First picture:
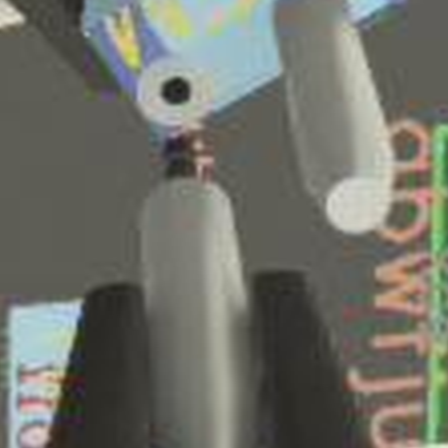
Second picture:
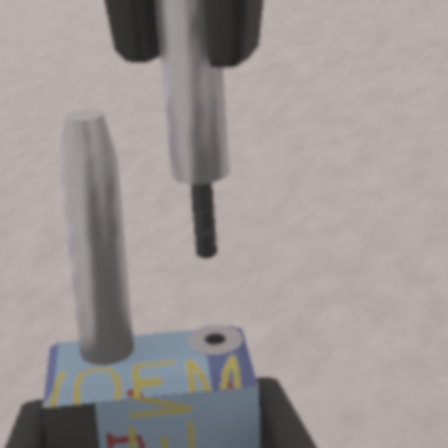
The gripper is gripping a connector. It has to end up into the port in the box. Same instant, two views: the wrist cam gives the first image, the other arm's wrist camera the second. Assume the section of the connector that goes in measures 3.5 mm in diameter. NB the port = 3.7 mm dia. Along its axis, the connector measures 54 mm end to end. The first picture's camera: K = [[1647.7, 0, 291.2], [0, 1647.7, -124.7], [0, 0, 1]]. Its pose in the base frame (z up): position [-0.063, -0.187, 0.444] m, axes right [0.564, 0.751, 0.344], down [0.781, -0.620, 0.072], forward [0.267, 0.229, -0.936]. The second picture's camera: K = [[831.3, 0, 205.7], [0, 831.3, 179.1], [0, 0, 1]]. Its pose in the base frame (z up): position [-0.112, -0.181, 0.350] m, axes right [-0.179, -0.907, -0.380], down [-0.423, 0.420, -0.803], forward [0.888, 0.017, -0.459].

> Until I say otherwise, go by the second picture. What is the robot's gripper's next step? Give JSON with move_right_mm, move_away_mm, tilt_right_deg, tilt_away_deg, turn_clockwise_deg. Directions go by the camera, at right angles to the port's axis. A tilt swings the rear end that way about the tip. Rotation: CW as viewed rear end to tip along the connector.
{"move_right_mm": 0.7, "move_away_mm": 1.9, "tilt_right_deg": 2, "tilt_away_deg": 1, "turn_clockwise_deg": 0}
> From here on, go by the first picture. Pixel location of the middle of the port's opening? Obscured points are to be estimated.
x=176, y=90
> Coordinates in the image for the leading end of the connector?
x=179, y=148
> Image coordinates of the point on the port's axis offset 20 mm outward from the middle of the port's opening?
x=181, y=182
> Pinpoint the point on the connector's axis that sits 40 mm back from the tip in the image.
x=202, y=382
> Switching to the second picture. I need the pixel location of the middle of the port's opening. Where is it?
x=215, y=339
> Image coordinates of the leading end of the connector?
x=206, y=255
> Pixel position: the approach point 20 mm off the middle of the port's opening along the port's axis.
x=210, y=230
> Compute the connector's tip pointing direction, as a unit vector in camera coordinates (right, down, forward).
[0.07, 0.92, 0.38]
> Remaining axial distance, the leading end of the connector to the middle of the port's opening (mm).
17 mm
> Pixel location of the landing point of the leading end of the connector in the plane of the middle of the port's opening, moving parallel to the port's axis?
x=211, y=345
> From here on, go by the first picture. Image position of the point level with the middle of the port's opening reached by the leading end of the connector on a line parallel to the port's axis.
x=174, y=75
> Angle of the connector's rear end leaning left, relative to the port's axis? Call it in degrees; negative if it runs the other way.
-1.1
